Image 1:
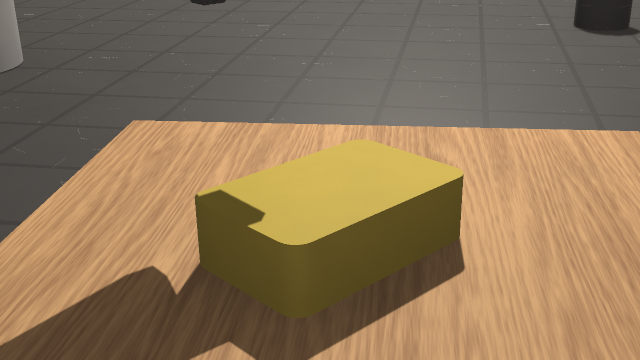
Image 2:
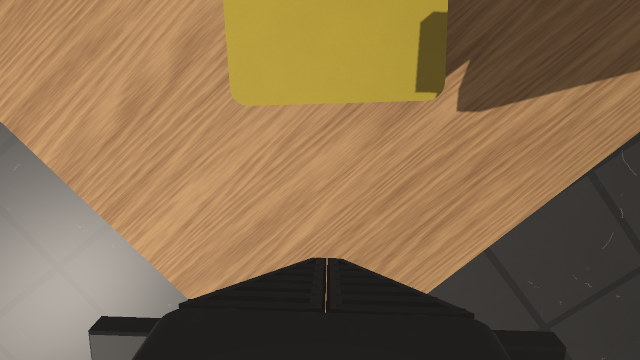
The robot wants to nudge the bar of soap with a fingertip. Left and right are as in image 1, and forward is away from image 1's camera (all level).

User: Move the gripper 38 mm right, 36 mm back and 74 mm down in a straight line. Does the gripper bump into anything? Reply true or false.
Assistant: true
